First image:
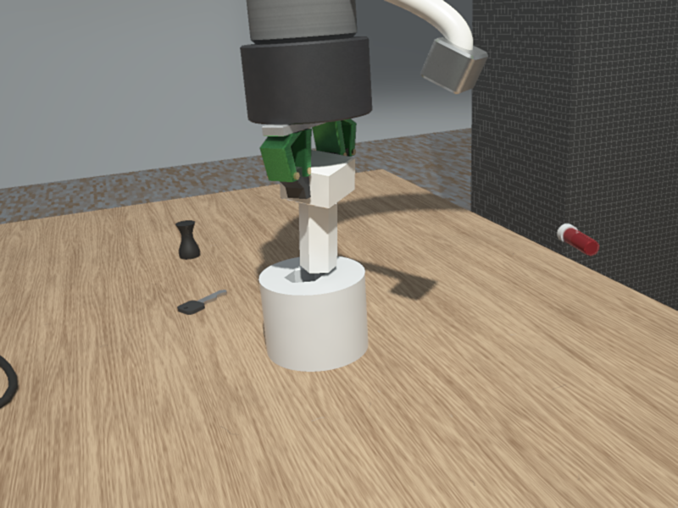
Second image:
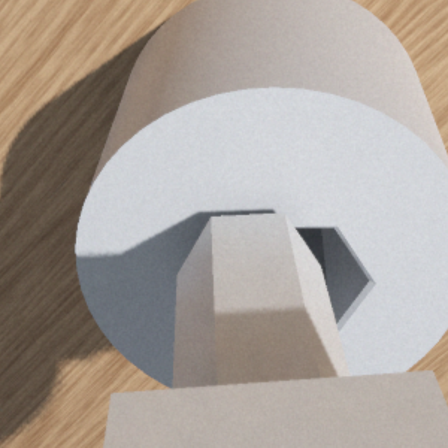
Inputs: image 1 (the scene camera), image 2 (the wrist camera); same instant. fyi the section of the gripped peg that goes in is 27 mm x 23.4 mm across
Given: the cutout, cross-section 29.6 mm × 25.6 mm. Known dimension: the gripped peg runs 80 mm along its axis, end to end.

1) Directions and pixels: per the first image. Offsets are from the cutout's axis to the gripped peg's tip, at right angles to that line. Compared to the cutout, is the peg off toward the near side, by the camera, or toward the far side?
Toward the far side, 3.3 mm.
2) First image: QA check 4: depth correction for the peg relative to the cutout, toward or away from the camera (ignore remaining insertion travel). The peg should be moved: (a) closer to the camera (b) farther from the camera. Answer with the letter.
a
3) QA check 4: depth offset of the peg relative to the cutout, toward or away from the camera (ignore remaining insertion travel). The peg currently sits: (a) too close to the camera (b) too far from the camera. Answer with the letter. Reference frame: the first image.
b
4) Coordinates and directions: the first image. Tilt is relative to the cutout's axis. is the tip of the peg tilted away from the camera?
yes
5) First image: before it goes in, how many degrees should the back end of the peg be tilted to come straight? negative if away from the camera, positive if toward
-8°
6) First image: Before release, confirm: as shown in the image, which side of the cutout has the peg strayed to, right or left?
Right
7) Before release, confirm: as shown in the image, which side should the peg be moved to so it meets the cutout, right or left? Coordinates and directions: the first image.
Left
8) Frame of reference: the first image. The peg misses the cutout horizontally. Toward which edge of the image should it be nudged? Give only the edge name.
left
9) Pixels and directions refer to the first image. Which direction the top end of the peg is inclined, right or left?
It is inclined to the right.
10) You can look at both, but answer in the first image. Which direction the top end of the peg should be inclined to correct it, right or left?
It should be inclined to the left.
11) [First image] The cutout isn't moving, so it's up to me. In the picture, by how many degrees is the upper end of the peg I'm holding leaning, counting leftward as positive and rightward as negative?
-3°
